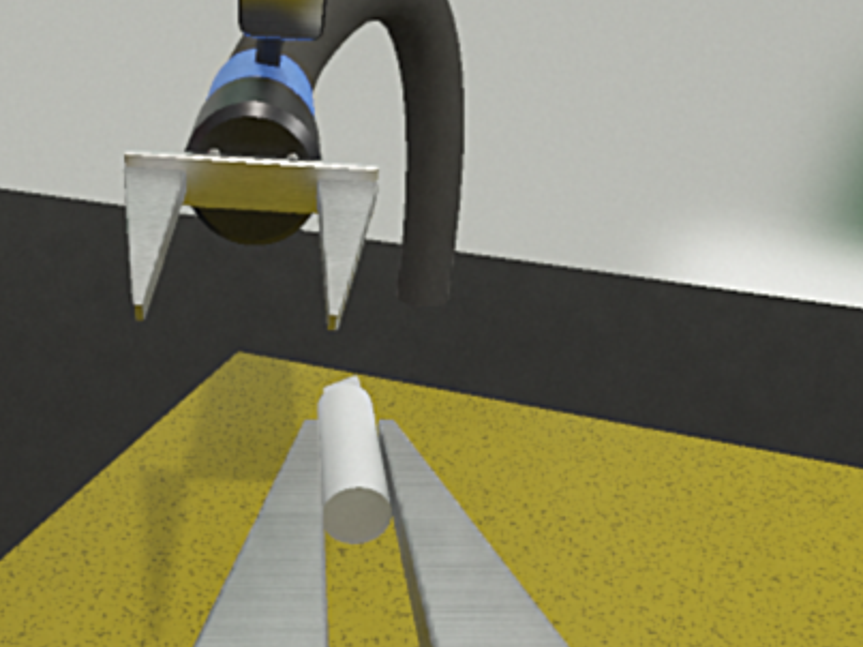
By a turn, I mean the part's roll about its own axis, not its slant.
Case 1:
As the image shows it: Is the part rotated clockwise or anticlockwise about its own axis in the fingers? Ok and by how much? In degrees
22.6 degrees anticlockwise

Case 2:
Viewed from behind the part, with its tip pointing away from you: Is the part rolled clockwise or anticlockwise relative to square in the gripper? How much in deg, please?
22.6 degrees anticlockwise

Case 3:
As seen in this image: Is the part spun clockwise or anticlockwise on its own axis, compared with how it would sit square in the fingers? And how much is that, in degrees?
22.6 degrees anticlockwise
